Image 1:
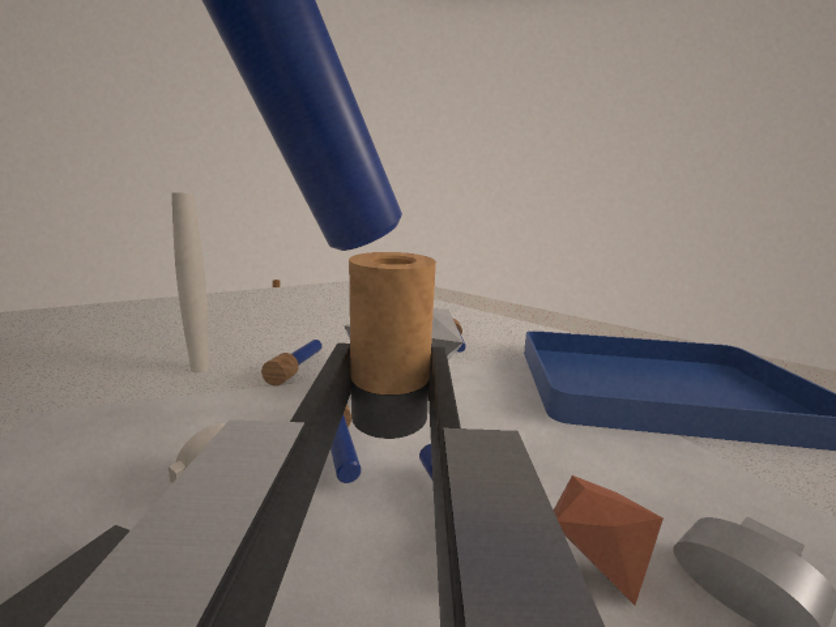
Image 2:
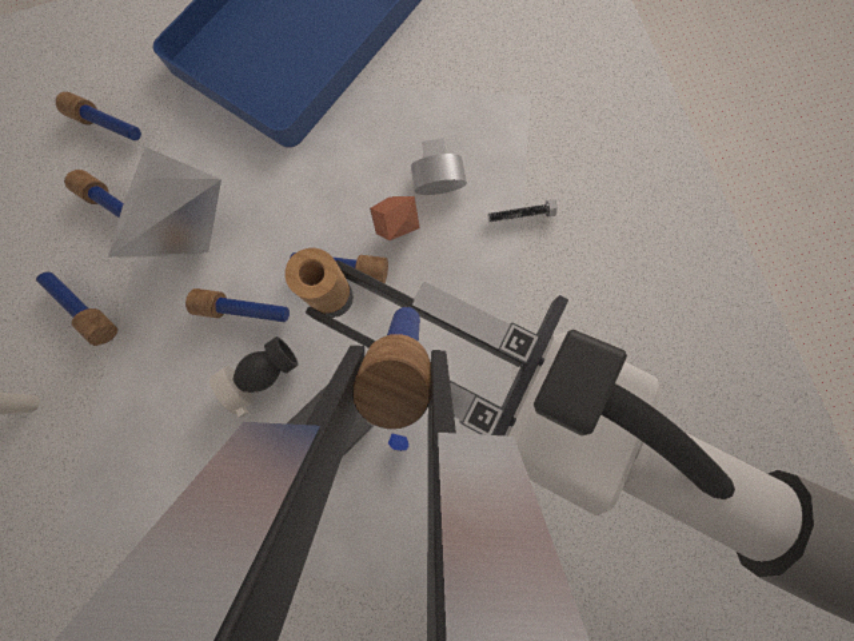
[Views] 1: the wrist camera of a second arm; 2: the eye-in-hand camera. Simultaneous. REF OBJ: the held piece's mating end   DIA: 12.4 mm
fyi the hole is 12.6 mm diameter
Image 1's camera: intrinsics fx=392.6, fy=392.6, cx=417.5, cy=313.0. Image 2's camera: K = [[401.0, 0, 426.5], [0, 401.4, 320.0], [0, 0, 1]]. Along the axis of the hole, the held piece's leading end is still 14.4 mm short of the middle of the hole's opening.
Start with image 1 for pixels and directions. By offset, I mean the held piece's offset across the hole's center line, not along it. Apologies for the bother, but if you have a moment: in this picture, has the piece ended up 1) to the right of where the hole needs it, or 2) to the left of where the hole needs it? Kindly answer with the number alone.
2

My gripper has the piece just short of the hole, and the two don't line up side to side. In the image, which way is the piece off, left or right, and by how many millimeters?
Left, 5.1 mm
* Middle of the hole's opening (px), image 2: (311, 272)
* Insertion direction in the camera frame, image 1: [-0.04, 0.95, 0.32]
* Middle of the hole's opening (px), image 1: (392, 259)
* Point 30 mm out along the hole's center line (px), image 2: (293, 252)
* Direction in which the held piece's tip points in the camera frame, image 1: [0.36, 0.82, 0.45]

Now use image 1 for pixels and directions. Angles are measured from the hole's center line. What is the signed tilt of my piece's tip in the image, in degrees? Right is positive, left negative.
24°

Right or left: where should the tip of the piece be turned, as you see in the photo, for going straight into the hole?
left
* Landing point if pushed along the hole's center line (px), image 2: (406, 324)

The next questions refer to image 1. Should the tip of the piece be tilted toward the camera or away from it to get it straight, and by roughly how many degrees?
Toward the camera, 8°

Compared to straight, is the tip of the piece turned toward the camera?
No
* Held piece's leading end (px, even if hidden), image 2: (406, 319)

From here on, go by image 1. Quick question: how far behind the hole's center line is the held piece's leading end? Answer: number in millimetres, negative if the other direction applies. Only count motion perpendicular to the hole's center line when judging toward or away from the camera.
-53.4
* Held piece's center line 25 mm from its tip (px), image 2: (402, 337)
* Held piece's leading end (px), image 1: (368, 234)
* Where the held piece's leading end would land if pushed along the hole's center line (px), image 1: (368, 321)
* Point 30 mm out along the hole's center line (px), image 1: (395, 150)
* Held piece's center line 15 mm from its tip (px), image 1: (323, 137)
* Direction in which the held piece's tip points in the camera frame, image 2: [0.00, -0.27, 0.96]
